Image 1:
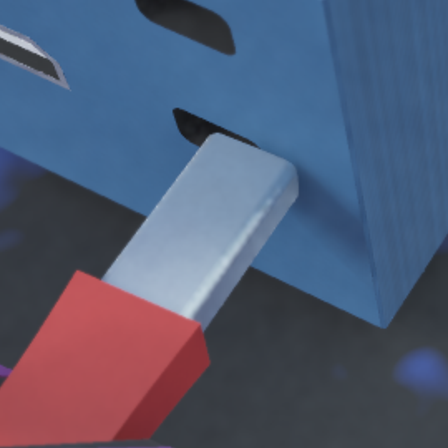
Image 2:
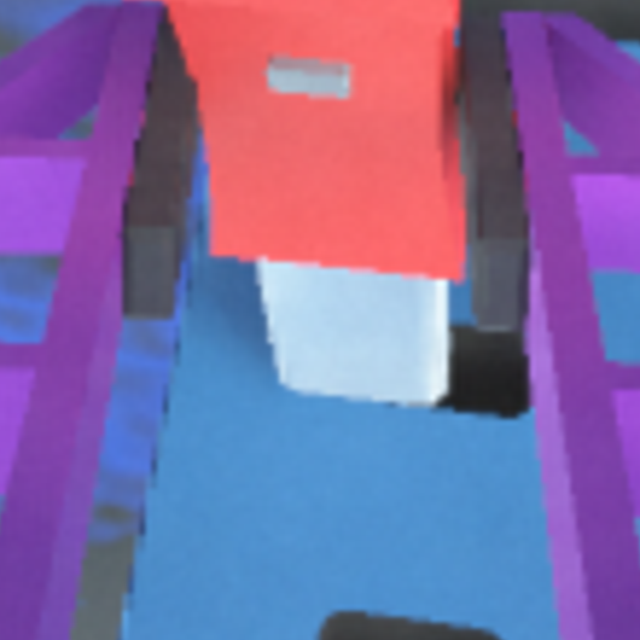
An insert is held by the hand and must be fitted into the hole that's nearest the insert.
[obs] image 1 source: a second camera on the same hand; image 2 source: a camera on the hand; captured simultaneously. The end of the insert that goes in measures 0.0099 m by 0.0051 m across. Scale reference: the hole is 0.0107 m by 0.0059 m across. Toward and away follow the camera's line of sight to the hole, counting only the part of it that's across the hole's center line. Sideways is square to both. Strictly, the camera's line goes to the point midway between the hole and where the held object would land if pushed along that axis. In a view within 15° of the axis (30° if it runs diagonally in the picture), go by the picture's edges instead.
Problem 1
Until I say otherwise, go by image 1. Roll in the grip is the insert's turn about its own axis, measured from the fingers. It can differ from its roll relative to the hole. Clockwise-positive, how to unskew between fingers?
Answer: -7°

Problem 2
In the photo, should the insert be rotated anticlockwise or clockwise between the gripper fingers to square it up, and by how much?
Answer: It should be rotated 7° anticlockwise between the fingers.

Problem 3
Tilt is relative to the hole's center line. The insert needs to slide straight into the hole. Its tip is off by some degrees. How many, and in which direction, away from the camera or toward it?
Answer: 6 degrees, away from the camera.

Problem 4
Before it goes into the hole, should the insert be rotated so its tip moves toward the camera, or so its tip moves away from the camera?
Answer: It should be rotated so its tip moves toward the camera.

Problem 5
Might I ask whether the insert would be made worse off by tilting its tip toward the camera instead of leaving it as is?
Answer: No

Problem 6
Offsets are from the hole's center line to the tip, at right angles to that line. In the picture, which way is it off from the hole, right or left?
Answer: right

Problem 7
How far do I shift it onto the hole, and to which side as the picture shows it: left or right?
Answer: 4.0 mm to the left

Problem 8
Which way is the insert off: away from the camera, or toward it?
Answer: toward

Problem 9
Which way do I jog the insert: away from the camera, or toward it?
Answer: away

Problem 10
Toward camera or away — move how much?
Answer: 3.0 mm away from the camera.
